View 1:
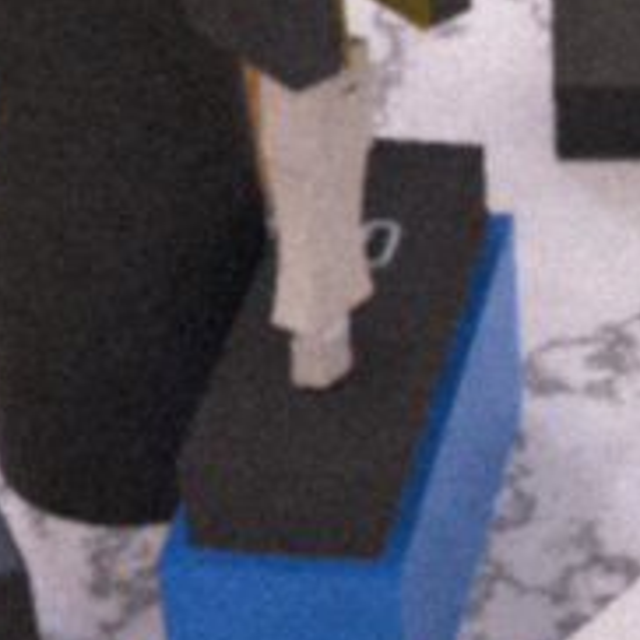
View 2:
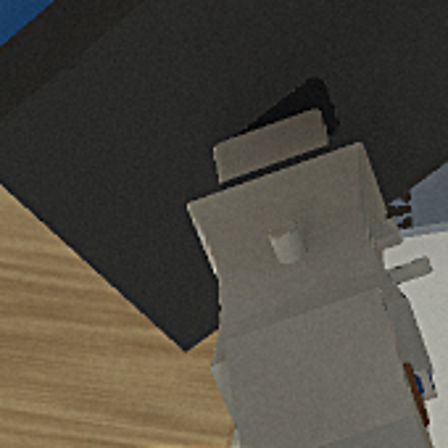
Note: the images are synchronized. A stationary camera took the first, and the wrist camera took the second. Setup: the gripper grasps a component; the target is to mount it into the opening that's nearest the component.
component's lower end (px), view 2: [274, 147]
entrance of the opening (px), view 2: [289, 131]
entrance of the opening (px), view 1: [328, 370]
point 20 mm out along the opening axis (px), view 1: [317, 239]
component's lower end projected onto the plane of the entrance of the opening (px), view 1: [325, 378]

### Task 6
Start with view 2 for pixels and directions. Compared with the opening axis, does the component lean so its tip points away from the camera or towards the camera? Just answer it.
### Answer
away

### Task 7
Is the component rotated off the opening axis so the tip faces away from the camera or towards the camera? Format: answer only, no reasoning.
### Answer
away
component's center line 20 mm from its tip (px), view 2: [304, 284]

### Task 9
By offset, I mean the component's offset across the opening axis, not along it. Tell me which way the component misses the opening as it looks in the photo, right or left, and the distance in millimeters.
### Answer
Left, 1.2 millimeters
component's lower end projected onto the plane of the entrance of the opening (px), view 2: [274, 142]

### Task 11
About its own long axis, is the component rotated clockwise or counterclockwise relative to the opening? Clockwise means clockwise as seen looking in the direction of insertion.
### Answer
clockwise

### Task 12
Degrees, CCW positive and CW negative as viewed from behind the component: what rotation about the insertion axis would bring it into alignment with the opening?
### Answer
22°
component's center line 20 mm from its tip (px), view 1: [320, 231]

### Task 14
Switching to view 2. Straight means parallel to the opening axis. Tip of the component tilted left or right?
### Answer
Left

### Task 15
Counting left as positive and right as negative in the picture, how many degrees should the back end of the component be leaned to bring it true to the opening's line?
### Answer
6°
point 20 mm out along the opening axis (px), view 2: [290, 285]
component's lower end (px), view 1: [325, 373]
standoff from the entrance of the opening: 0.7 mm

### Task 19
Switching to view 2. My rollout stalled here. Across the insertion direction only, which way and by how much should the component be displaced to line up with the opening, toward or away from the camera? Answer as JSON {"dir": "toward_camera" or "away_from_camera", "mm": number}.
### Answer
{"dir": "toward_camera", "mm": 1.0}
